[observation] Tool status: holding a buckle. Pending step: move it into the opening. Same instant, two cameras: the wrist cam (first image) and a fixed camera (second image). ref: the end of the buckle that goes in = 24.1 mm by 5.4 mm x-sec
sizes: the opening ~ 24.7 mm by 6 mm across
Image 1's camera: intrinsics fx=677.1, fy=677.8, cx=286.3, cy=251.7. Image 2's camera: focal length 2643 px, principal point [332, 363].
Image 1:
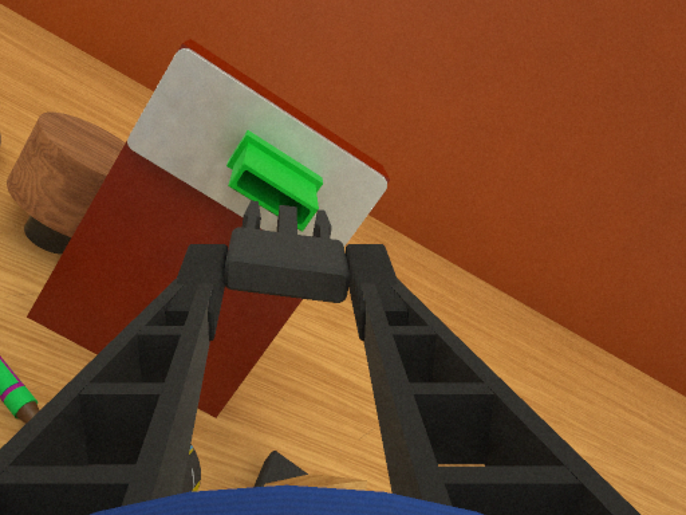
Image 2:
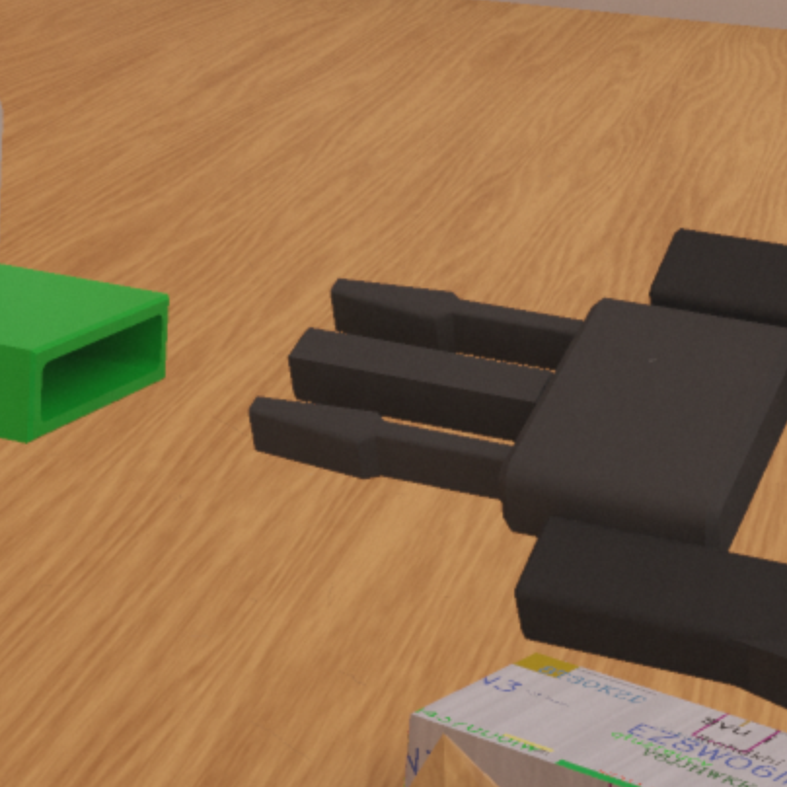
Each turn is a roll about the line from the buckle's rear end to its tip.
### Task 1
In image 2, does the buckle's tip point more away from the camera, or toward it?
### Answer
away
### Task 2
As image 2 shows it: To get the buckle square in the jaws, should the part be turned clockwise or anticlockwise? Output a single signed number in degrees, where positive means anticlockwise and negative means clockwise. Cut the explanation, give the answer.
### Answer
8
